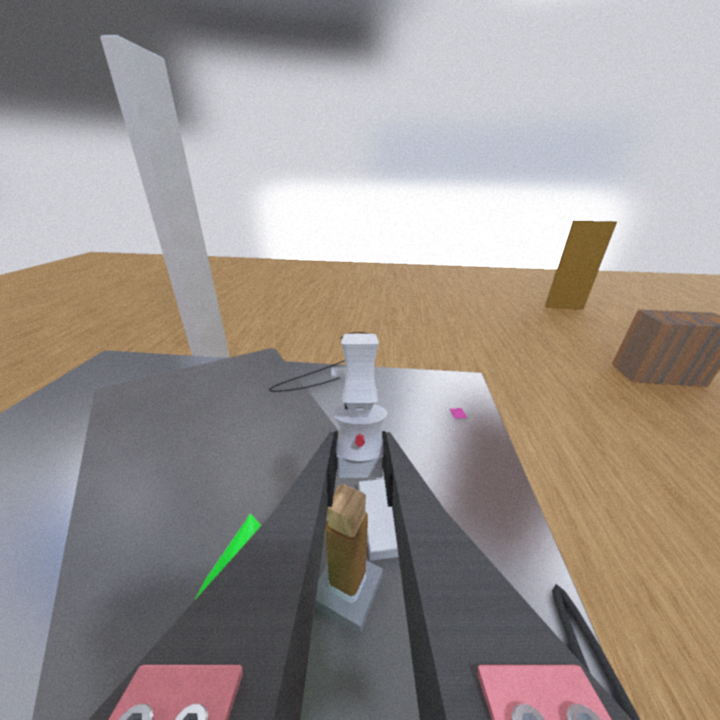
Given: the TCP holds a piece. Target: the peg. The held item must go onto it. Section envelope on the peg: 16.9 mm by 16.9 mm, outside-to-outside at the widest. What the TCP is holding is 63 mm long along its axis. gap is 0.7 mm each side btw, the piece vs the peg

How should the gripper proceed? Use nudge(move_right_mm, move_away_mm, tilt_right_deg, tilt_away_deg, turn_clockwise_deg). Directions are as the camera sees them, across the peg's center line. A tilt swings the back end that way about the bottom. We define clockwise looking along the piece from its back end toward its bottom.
nudge(-6.7, 0.8, 1, -18, 26)

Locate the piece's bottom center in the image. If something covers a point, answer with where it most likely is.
(359, 465)

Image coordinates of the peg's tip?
(346, 499)

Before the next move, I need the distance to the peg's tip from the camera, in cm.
18.7 cm

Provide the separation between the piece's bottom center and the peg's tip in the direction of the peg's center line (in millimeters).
26.7 mm

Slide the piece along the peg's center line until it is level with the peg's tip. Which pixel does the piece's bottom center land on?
(359, 500)
